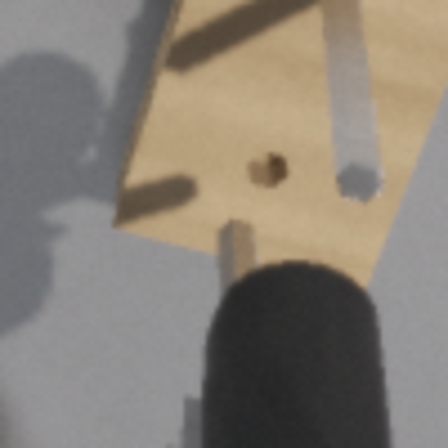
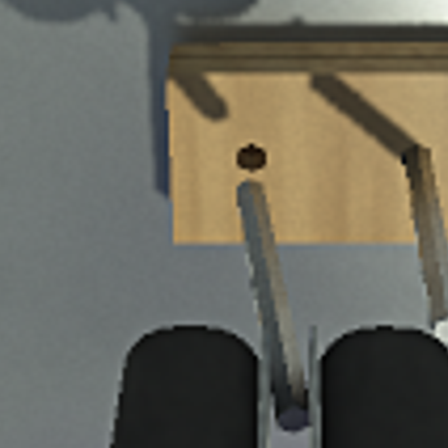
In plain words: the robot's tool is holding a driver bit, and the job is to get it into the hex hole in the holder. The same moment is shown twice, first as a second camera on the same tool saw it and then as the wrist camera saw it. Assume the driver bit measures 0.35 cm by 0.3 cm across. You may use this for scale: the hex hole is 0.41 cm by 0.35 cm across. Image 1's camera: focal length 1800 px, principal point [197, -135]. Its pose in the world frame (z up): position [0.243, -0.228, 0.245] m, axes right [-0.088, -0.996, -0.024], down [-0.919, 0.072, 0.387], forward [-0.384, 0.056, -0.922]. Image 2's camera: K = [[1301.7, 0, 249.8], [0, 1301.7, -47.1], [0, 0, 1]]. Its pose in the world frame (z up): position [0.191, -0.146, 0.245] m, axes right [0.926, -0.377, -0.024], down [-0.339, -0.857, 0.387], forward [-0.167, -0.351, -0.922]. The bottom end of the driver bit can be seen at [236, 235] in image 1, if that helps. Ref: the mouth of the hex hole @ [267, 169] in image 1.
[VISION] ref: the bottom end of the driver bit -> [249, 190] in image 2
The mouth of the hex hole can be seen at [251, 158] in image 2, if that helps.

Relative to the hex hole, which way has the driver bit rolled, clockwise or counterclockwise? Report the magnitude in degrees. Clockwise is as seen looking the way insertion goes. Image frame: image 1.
Can't tell exactly from this view: somewhere between 25° clockwise and 6° counterclockwise. I'd look again from closer, or from another side.
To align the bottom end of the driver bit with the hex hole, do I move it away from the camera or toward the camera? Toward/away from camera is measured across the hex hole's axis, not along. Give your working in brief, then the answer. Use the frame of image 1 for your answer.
Image 1: leading end at [236, 235], hex hole at [267, 169]
Image 2: leading end at [249, 190], hex hole at [251, 158]
Let g be the gap along the axis, d the offset away from image 1's camera, and s the offset to the right in image 1
s ≈ -2.7 mm
In image 1 it looks 5.3 mm out along the axis: 0.54 g + 0.84 d + 0.01 s = 5.3
In image 2 it looks -0.1 mm across the axis (right is positive): -0.94 d + 0.35 s = -0.1
Solving: g = 11.3 mm, d = -0.9 mm
Final answer: away
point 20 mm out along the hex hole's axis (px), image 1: [270, 308]
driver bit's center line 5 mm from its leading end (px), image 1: [238, 264]
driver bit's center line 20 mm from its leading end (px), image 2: [271, 302]
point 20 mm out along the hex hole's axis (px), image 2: [247, 257]
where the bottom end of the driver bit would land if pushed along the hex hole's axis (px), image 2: [251, 138]
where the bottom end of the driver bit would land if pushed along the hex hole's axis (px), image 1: [236, 161]
